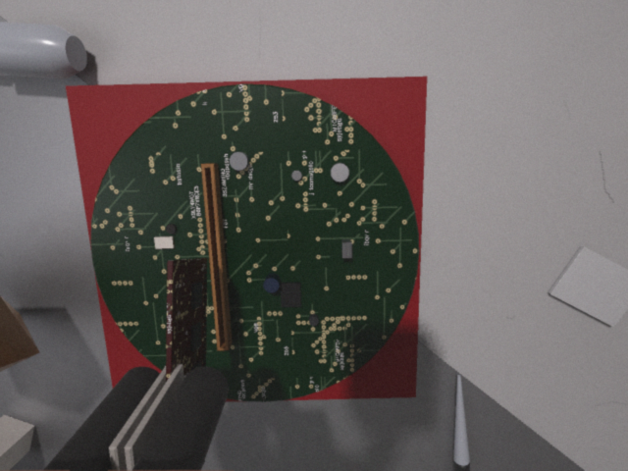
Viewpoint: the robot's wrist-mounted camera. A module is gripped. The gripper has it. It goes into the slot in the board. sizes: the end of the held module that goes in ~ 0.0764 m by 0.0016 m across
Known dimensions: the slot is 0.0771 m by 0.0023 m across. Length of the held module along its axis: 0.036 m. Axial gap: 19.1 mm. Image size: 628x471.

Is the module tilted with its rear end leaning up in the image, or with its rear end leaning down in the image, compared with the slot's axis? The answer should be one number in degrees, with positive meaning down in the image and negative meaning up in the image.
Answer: -15

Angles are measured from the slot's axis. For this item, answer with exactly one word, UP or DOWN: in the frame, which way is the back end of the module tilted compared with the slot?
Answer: UP

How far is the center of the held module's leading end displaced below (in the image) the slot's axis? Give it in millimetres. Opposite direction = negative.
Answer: 32.4

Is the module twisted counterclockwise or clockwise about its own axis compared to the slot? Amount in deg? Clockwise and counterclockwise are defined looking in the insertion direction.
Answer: 1° clockwise

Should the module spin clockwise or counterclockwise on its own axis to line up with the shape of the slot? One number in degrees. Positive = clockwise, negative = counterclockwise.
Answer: -1

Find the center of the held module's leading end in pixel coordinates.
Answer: [204, 358]

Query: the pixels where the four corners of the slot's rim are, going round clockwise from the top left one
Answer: [204, 170], [210, 170], [225, 345], [219, 346]

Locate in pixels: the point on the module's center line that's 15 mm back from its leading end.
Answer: [191, 371]

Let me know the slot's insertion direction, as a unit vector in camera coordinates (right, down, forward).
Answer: [0.00, -0.21, 0.98]

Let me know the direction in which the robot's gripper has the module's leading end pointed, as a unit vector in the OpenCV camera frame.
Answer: [0.00, 0.04, 1.00]

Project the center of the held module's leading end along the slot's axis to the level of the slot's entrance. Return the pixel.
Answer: [216, 335]
